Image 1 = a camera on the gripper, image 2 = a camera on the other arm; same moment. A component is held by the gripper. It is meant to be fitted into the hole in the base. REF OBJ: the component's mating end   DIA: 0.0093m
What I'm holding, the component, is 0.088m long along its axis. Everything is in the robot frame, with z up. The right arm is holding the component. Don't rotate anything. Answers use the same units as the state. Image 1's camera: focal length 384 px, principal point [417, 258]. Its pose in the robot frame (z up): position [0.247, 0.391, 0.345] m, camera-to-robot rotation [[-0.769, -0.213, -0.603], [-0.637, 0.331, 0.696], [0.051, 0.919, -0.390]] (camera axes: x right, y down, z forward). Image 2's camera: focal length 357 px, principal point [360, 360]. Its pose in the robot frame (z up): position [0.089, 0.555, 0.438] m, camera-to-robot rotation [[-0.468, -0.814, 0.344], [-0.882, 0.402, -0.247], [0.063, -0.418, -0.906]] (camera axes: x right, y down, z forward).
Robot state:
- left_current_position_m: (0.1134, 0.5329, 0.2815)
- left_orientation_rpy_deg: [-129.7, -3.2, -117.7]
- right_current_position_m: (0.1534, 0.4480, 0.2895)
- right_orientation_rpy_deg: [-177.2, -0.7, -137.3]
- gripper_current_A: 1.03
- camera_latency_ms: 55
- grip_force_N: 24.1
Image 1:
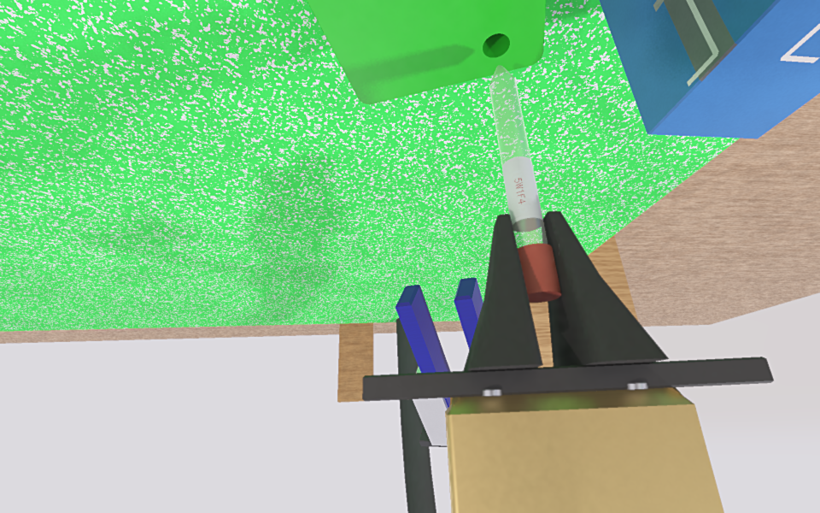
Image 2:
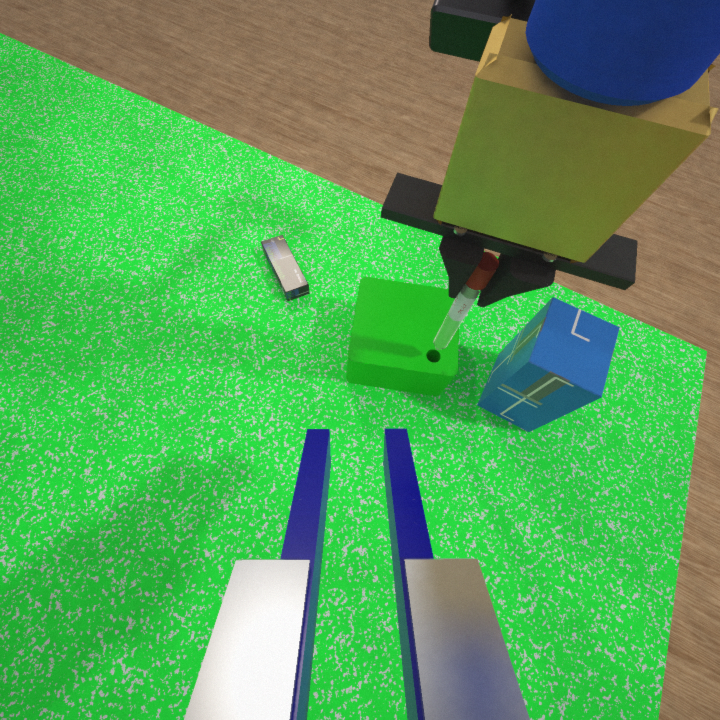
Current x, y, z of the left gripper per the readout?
(0.1134, 0.5329, 0.2815)
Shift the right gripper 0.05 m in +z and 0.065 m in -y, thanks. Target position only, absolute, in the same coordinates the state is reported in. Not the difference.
(0.1534, 0.3830, 0.3395)
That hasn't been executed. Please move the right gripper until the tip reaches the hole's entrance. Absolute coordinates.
(0.1532, 0.4479, 0.2781)
